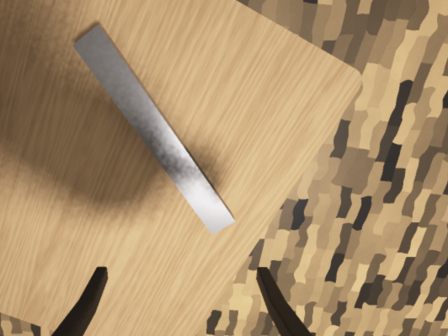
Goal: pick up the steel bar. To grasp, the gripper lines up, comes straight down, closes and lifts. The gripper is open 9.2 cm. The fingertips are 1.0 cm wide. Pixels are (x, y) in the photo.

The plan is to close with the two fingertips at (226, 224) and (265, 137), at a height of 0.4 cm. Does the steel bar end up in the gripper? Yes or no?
No
